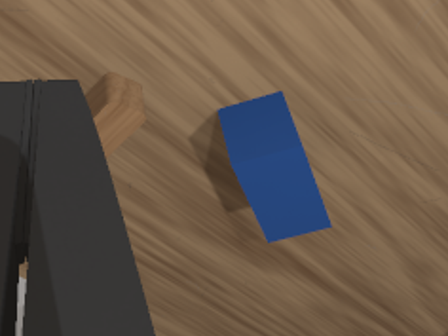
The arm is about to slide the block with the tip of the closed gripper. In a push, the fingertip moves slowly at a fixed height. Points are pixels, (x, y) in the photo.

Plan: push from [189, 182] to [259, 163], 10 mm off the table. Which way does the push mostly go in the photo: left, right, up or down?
right

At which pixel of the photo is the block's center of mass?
[274, 168]

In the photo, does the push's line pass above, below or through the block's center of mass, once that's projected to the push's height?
Through it

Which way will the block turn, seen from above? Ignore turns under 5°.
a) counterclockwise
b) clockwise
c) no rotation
c
